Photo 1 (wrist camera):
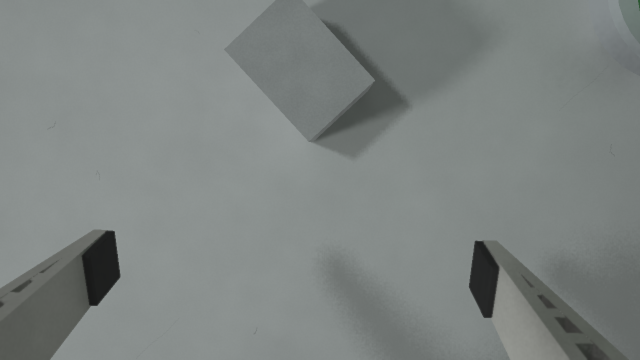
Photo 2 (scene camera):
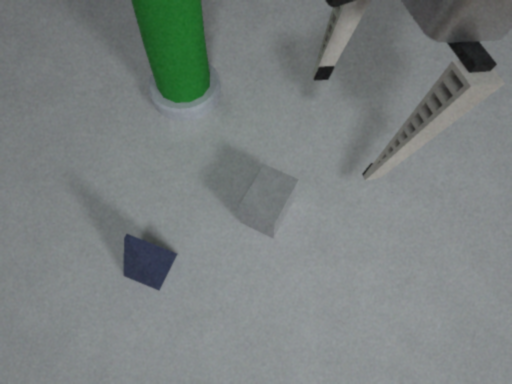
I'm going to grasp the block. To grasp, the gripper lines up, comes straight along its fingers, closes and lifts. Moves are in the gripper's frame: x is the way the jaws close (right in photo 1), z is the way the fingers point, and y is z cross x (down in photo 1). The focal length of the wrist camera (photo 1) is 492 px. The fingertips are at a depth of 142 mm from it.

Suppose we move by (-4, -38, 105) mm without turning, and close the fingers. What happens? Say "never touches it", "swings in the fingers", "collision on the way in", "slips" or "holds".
holds
